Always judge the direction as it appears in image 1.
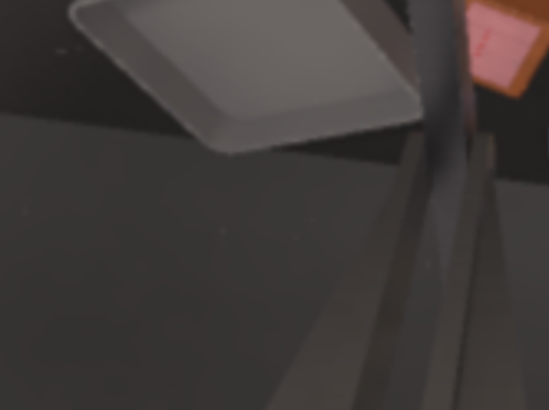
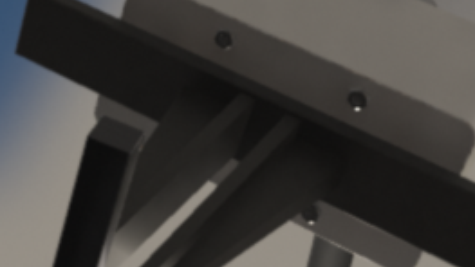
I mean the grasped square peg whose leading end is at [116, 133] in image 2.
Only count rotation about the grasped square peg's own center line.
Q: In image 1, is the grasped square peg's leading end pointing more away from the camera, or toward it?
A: Away
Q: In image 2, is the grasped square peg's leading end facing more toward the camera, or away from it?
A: Toward
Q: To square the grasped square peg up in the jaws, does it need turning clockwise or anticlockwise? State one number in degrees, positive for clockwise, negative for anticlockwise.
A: -9
